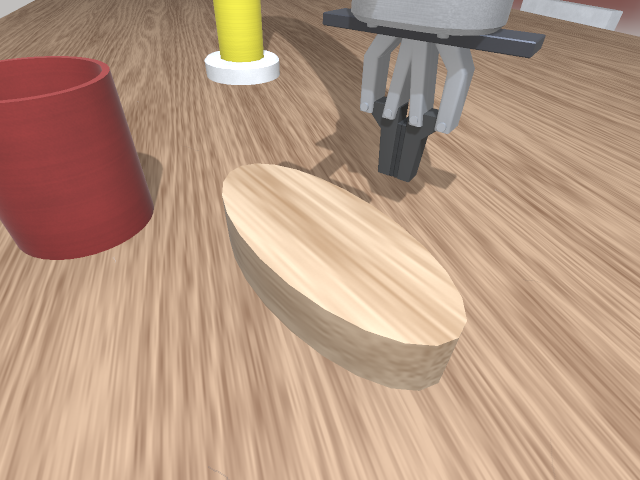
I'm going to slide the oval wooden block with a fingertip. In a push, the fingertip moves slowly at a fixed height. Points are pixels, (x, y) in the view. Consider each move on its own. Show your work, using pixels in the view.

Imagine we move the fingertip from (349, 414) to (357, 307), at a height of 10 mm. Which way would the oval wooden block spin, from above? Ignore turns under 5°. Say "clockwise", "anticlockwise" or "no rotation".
Center of mass: (320, 253)
Looking along the push, its line passes 20 mm right of the center of mass.
Pushing on the right turns it counterclockwise.
Answer: anticlockwise

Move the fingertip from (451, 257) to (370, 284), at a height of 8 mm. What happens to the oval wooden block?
Center of mass: (320, 253)
Looking along the push, its line passes 22 mm left of the center of mass.
Pushing on the left turns it clockwise.
Answer: It slides, and turns clockwise by about 15° (seen from above).

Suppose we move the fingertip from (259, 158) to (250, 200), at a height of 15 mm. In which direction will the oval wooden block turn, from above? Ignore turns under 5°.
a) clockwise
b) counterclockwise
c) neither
Center of mass: (320, 253)
Looking along the push, its line passes 40 mm right of the center of mass.
Pushing on the right turns it counterclockwise.
Answer: b
